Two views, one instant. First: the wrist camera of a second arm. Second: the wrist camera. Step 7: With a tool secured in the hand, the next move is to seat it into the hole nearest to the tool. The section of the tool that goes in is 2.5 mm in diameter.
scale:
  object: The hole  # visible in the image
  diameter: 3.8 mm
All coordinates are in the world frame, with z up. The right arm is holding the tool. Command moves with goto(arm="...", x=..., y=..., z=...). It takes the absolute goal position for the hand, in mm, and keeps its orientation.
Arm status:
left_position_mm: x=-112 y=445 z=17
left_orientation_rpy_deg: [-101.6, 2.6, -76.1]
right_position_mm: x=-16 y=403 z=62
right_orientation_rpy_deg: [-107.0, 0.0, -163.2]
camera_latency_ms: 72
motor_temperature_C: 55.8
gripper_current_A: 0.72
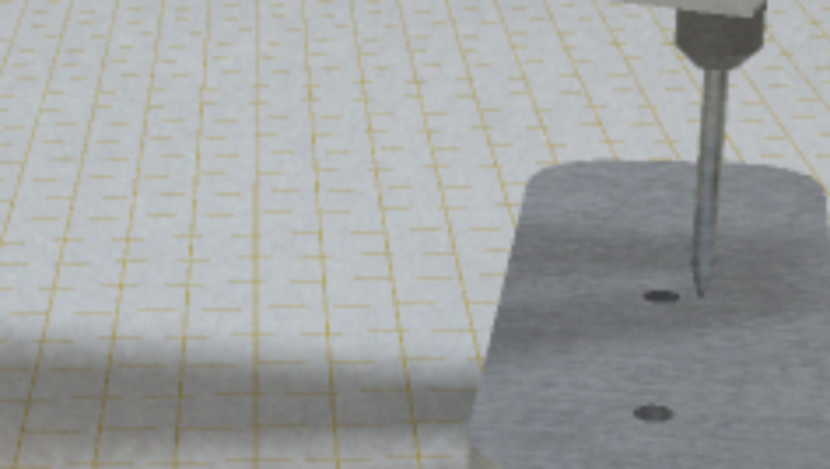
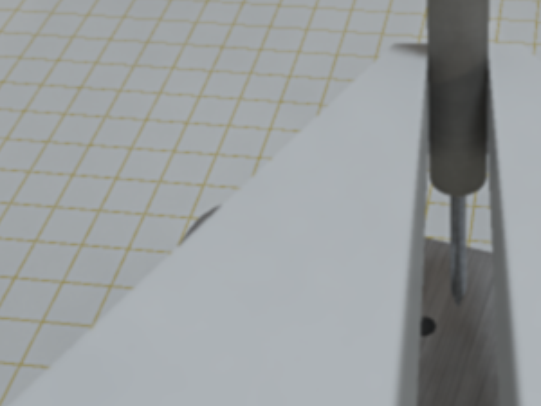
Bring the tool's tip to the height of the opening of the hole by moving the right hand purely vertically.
goto(arm="right", x=-16, y=403, z=60)

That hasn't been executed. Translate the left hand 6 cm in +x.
goto(arm="left", x=-52, y=445, z=17)
